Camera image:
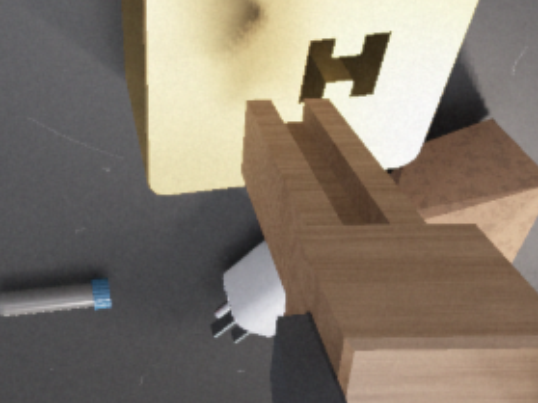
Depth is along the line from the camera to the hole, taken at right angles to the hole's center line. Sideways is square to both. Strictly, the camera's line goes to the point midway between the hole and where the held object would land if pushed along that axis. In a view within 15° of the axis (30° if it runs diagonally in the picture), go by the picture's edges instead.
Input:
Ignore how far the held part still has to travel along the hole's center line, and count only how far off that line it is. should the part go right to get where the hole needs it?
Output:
yes
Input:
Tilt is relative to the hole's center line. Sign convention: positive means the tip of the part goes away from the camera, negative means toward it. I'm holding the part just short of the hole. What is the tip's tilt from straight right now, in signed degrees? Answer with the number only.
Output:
19
